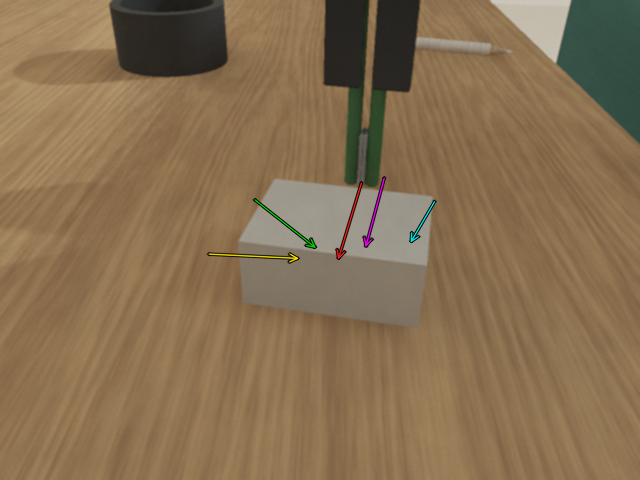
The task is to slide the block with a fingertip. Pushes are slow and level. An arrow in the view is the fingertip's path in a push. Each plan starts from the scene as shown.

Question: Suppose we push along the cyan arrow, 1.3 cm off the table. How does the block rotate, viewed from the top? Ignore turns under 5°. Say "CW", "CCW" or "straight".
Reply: CW

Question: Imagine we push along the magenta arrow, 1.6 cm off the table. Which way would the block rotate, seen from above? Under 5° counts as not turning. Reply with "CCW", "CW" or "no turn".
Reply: CW
